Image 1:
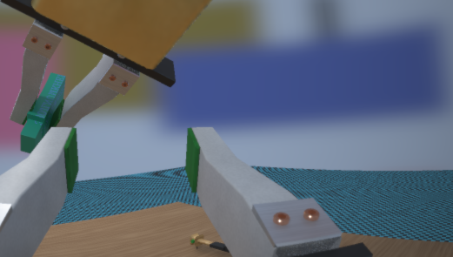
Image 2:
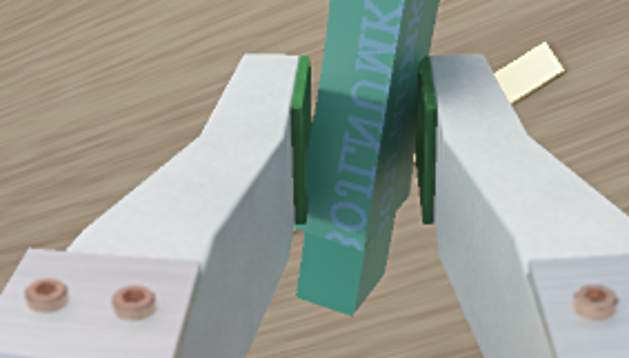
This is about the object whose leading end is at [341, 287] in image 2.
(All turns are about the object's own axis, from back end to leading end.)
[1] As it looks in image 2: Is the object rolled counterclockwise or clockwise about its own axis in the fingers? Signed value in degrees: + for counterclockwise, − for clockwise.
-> -20
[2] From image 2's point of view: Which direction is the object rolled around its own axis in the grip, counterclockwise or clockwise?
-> clockwise
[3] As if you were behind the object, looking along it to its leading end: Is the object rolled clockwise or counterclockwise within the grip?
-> clockwise
